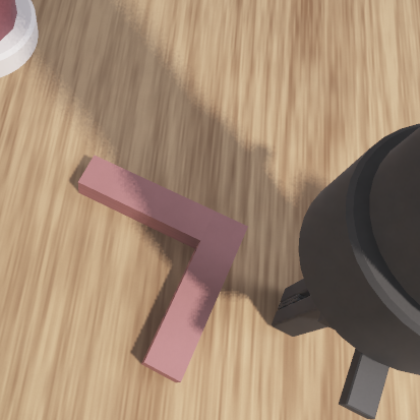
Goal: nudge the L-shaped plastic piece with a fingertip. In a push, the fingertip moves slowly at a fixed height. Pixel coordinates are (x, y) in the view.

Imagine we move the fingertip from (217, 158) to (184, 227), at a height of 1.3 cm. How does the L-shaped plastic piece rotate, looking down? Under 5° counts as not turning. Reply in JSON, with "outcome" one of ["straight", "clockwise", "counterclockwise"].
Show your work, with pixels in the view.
In the view, it goes mostly down.
The center of mass is at (171, 250).
The push's line passes through the center of mass.
Pushing down, through the center of mass, slides it with almost no turn.
Answer: {"outcome": "straight"}
